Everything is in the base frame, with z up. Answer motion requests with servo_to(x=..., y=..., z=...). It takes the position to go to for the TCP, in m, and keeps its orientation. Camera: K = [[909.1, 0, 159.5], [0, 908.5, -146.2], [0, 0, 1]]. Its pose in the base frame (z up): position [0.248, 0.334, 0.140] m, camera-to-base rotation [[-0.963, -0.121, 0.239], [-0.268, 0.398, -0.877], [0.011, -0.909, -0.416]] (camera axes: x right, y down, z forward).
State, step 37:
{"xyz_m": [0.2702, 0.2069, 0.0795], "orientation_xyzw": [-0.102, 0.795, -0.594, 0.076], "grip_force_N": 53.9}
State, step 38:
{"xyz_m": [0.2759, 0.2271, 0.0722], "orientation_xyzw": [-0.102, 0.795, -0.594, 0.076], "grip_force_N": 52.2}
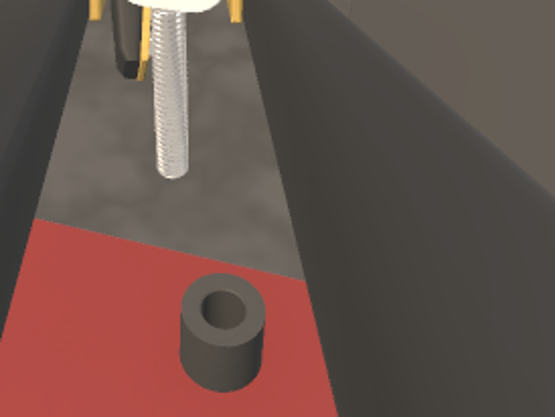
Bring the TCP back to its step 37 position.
servo_to(x=0.2702, y=0.2069, z=0.0795)

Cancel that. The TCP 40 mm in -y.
servo_to(x=0.2759, y=0.1871, z=0.0722)

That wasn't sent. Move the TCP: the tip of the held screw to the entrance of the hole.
servo_to(x=0.2632, y=0.2494, z=0.0718)
